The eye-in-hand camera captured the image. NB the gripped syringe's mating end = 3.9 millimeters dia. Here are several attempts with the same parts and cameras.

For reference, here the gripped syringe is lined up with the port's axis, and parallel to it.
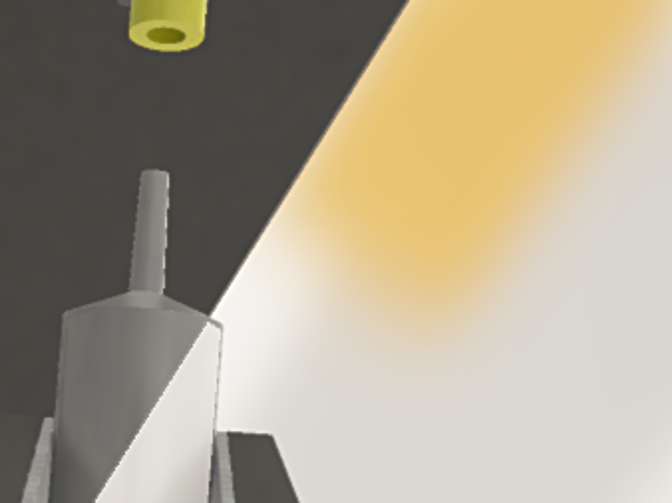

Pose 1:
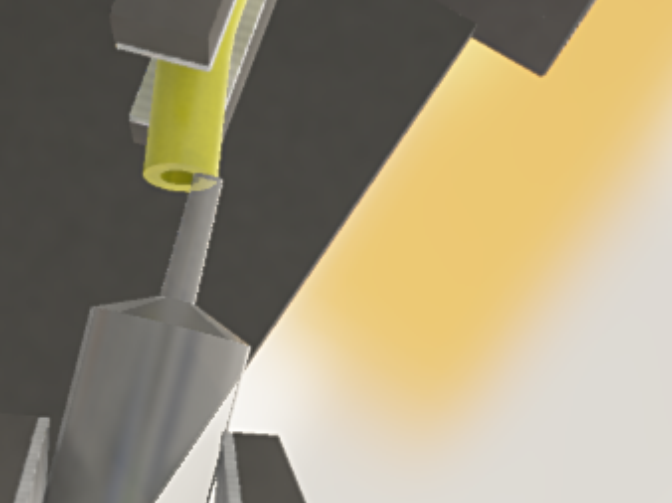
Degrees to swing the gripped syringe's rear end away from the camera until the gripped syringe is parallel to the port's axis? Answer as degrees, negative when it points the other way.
-11.7
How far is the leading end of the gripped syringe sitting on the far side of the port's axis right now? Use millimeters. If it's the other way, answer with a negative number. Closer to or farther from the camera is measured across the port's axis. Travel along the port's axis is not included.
-5.7
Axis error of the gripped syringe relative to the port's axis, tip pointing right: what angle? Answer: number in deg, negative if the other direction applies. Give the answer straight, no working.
8.0
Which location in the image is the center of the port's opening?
[179, 177]

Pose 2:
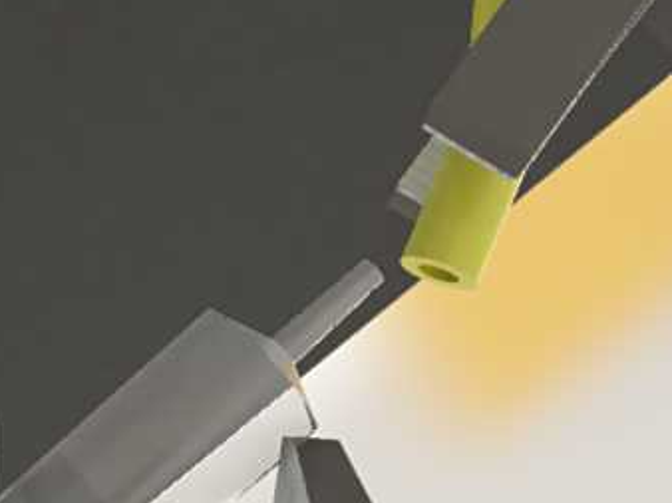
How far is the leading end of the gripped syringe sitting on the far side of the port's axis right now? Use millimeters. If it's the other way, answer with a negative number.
3.3
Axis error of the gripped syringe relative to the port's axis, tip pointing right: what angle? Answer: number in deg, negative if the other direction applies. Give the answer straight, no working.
25.1
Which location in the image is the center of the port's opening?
[438, 273]

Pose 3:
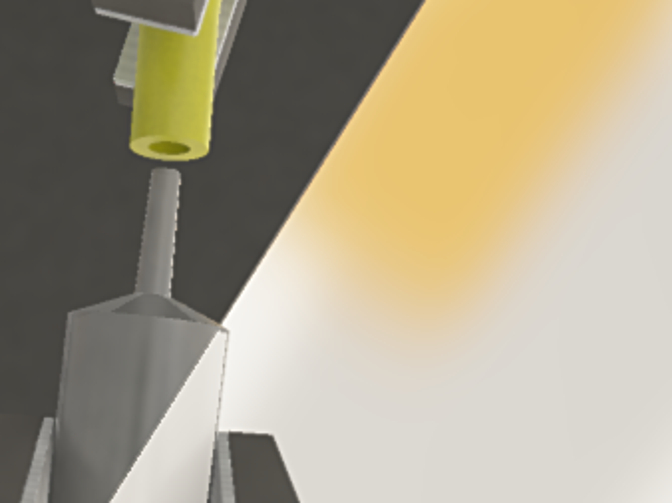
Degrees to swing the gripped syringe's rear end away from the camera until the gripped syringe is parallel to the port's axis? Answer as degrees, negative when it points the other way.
-4.3
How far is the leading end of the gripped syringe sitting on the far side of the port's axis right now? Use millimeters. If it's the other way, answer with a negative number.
3.3
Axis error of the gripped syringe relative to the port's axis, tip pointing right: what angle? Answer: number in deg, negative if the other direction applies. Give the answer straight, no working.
2.0
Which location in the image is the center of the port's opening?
[169, 148]

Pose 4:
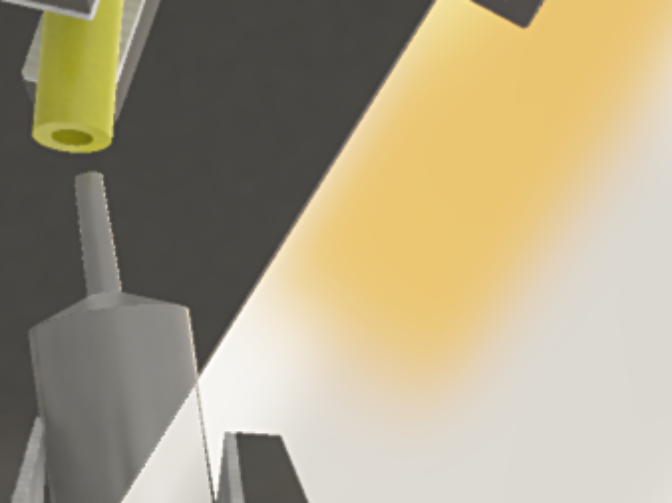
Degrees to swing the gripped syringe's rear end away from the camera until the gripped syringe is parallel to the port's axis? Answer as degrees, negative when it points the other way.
-2.1
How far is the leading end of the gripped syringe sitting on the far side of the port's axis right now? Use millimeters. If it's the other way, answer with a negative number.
7.5
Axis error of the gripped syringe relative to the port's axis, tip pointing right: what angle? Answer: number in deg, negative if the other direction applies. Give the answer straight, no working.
-12.6
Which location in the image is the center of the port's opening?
[72, 137]

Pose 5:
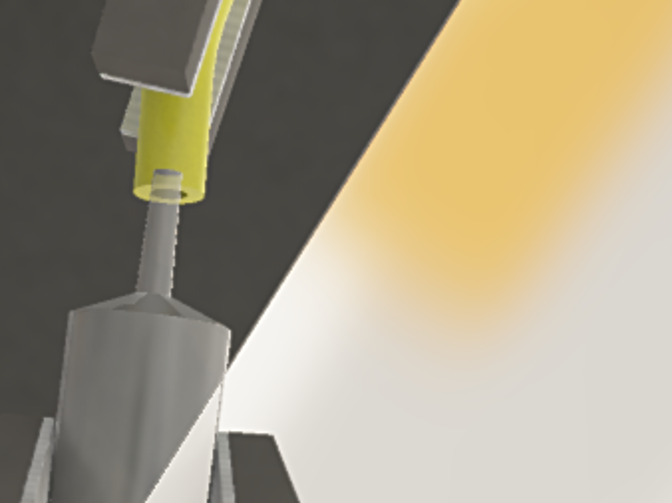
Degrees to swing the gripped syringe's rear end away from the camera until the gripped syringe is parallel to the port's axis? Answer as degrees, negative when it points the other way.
-2.8
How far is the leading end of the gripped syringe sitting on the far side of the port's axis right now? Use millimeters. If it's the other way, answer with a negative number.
-9.6
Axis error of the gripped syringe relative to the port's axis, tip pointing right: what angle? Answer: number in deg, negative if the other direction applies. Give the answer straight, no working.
2.4
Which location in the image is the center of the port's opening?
[168, 194]

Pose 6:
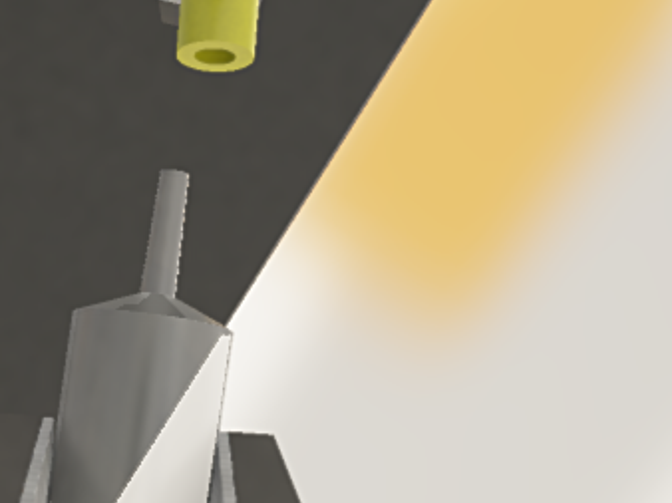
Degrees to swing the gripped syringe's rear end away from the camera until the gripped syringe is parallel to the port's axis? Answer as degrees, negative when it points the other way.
-2.7
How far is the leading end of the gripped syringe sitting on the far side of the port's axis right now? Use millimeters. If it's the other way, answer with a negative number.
2.1
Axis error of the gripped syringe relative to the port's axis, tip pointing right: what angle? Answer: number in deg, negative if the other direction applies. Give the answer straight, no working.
3.7
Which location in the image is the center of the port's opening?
[215, 56]

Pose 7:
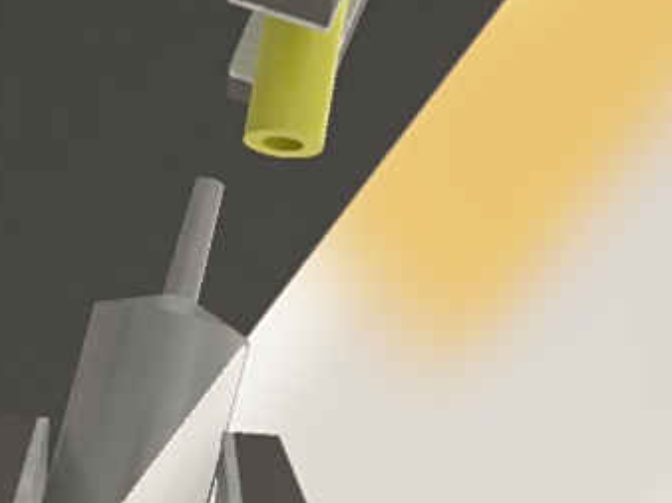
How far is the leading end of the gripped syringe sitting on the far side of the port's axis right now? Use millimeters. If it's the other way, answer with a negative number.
5.8
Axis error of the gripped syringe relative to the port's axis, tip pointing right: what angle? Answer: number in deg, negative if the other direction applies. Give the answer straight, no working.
5.2
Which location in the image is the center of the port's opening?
[282, 144]
